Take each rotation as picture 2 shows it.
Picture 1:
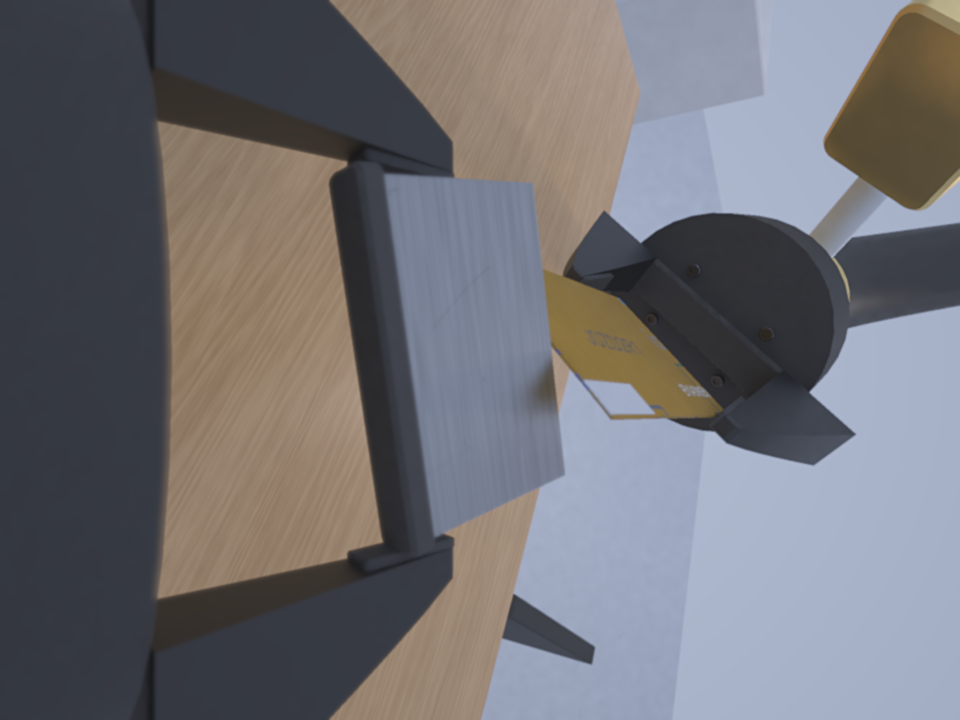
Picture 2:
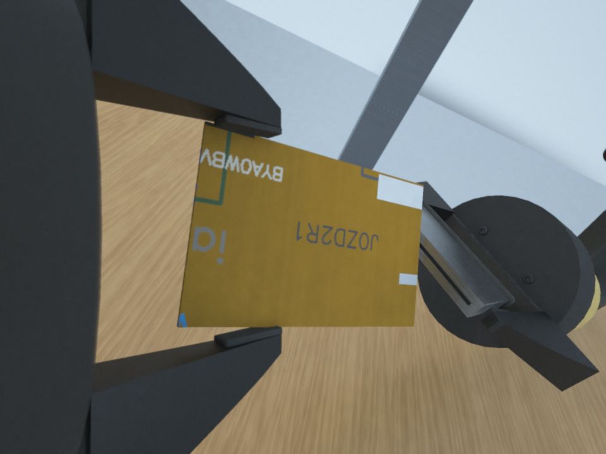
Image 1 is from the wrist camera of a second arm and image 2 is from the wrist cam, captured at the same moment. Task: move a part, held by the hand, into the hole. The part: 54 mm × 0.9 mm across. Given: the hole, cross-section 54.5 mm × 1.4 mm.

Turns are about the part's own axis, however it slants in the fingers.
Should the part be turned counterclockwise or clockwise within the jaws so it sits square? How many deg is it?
Clockwise, 1.6 degrees
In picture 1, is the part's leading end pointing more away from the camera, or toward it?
Toward
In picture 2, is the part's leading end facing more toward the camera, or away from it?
Away
